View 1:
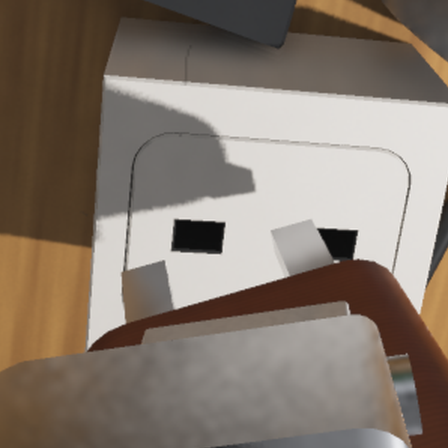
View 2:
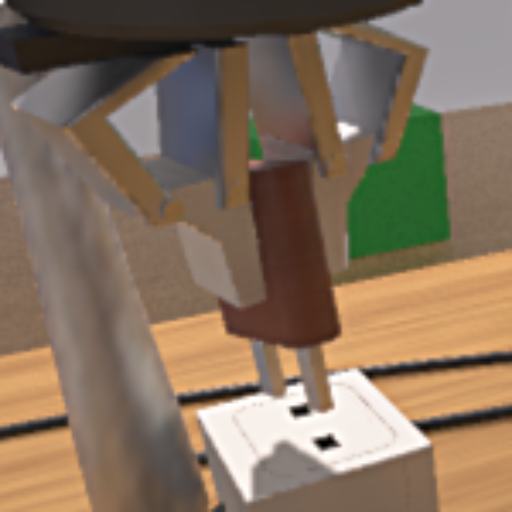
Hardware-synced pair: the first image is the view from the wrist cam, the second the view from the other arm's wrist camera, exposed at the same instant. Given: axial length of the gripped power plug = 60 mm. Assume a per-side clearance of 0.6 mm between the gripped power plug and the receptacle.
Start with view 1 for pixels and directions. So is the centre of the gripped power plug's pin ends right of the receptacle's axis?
No

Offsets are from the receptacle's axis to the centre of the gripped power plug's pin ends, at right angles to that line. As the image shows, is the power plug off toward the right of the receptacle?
No

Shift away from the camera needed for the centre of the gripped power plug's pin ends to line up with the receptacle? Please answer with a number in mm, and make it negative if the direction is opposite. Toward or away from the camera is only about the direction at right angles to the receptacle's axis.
6.6

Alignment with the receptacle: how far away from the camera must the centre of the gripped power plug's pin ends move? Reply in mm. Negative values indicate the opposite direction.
6.6

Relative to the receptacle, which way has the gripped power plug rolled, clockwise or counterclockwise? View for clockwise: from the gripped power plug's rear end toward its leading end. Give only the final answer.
Counterclockwise

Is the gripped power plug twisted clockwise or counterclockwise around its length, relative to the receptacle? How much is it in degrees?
Counterclockwise, 17 degrees

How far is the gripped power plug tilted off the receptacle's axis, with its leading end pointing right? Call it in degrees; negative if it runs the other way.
-8

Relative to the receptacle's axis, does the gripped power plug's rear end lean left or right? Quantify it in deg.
Right, 8 degrees

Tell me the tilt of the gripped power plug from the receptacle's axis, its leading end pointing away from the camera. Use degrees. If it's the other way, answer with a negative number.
-1
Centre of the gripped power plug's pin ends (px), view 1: (220, 254)
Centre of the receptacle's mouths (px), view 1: (265, 240)
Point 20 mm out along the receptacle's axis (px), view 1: (278, 319)
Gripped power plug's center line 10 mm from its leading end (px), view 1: (232, 296)
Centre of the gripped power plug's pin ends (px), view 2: (297, 402)
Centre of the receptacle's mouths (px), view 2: (312, 426)
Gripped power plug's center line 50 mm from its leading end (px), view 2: (254, 208)
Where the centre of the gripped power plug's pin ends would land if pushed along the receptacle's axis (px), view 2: (305, 443)
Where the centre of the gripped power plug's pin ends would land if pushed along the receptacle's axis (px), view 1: (217, 210)
